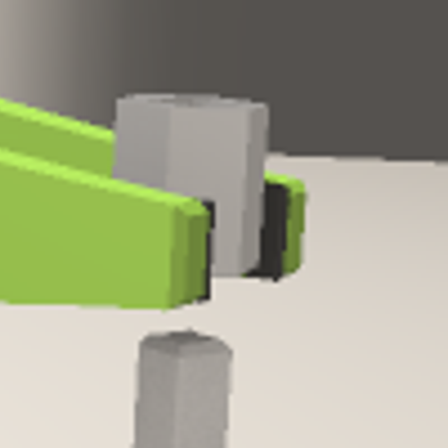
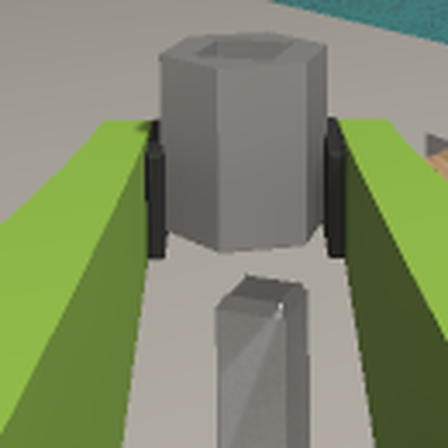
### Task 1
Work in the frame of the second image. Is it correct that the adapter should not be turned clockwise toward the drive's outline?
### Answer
No
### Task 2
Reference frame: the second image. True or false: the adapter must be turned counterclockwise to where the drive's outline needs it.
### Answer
False
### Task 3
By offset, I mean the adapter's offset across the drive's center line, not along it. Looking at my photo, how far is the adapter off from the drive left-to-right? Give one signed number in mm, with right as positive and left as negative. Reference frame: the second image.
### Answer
-2 mm
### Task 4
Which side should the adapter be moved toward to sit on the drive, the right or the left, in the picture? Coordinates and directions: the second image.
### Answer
right
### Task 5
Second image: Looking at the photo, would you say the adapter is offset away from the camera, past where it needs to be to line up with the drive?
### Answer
No
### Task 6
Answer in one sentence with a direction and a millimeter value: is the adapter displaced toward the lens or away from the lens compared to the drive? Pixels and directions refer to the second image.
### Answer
It is displaced 2 mm toward the lens.
